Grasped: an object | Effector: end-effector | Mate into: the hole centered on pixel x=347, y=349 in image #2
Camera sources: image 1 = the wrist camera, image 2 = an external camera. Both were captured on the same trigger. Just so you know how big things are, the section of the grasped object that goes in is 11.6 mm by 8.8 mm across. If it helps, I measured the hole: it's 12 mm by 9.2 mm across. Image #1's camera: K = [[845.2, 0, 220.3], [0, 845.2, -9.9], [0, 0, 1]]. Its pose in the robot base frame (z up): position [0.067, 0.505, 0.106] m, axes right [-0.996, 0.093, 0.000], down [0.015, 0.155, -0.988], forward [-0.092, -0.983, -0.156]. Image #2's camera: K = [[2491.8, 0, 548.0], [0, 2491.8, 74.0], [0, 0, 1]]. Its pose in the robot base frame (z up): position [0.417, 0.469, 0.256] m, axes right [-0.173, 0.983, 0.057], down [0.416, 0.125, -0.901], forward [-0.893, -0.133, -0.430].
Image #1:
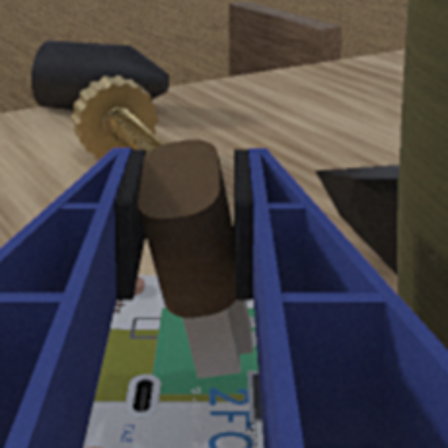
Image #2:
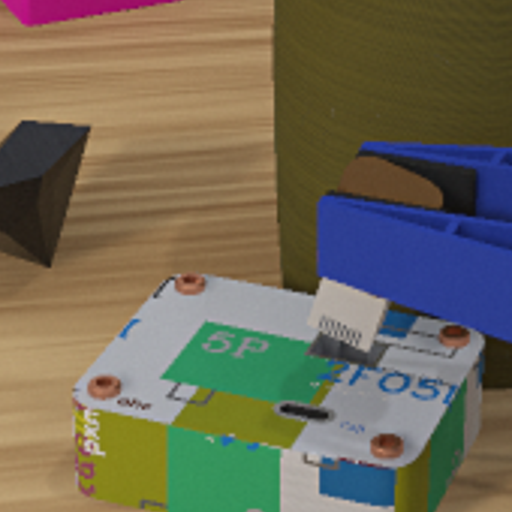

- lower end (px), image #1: (218, 345)
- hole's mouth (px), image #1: (274, 395)
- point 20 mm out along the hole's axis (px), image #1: (275, 281)
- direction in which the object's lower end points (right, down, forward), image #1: [0.17, 0.89, 0.43]
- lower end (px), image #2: (343, 327)
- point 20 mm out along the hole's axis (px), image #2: (349, 252)
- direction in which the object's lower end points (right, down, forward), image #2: [-0.29, 0.74, 0.61]
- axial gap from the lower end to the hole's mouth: 10.3 mm
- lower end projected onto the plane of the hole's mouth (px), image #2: (342, 378)
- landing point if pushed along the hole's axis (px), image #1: (218, 405)
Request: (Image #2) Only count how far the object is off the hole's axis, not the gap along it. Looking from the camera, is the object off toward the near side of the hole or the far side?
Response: Near side
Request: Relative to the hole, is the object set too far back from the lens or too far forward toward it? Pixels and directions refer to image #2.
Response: Too far forward toward the lens, 9.3 mm.
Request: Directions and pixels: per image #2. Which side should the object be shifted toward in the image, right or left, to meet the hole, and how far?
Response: Right, 0.7 mm
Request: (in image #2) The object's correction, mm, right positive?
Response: 0.7 mm
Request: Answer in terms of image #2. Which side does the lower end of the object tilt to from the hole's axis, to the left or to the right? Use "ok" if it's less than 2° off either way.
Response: left
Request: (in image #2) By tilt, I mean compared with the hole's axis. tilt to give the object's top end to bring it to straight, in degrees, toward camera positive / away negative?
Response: -15°
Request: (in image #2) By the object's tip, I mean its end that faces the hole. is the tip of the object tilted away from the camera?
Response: yes
